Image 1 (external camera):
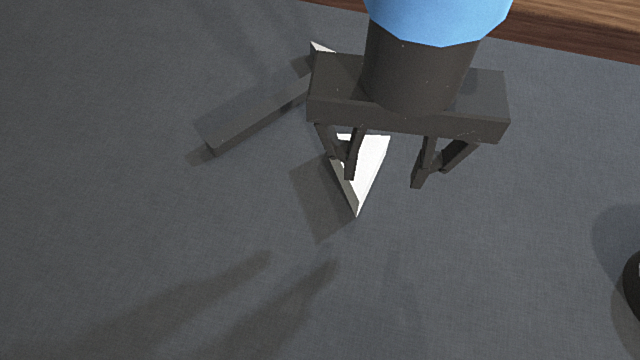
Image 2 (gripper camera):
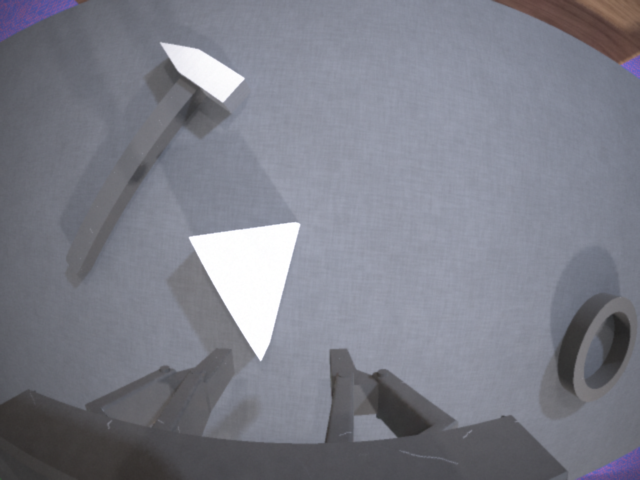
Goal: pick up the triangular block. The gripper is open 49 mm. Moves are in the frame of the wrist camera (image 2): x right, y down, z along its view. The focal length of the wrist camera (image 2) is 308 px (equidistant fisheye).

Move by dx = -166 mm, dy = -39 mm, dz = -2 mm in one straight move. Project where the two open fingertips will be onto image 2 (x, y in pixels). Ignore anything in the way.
[20, 272] and [59, 274]

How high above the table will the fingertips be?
62 mm

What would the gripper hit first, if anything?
Nothing
